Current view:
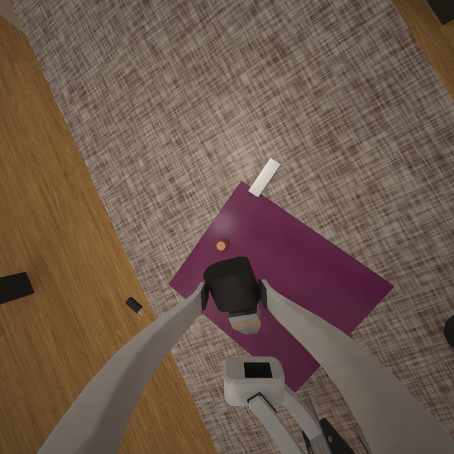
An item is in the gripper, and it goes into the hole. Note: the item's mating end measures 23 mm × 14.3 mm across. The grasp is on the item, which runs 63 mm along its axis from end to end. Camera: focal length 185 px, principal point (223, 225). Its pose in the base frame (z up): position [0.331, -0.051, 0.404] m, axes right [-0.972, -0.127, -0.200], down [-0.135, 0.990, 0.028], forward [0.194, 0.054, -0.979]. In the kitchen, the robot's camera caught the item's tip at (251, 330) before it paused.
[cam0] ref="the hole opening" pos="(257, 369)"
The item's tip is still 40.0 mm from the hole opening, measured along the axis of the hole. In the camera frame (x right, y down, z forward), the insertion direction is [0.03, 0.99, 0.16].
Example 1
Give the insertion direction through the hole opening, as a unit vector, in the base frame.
[-0.14, 0.98, -0.13]

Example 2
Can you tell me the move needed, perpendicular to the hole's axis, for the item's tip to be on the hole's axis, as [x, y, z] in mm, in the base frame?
[-4.4, -1.0, -3.2]

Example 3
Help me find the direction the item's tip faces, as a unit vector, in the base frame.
[-0.41, 0.86, -0.31]

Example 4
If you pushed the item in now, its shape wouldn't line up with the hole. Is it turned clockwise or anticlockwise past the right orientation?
It's turned clockwise past it.

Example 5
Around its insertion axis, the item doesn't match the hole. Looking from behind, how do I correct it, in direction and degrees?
Counter-clockwise by 10°

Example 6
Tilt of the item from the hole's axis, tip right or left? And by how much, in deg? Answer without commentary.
17° right

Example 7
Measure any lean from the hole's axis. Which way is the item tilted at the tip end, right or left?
Right

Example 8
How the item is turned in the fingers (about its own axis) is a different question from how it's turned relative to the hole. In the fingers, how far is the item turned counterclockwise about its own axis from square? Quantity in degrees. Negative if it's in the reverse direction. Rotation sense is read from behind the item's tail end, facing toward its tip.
-9

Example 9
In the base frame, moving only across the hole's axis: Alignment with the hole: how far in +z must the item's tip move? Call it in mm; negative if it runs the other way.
-3.2

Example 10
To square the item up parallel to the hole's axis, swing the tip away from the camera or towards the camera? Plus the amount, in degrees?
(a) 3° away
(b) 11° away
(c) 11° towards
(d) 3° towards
c

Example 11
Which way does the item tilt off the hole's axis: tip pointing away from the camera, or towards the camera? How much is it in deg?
11° away

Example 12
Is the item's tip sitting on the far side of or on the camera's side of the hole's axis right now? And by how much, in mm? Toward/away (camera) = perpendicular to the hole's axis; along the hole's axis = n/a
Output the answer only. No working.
3.1 mm to the camera's side

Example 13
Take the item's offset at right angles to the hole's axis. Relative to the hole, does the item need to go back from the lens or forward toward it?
Back from the lens, 3.1 mm.

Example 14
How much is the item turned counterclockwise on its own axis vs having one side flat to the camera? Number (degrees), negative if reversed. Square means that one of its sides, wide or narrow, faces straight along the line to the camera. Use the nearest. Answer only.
-20
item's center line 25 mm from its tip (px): (242, 307)
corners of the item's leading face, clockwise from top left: (246, 328), (257, 327), (257, 333), (246, 334)
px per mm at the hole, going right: 1.2
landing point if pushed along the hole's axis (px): (252, 372)
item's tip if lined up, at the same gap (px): (257, 328)
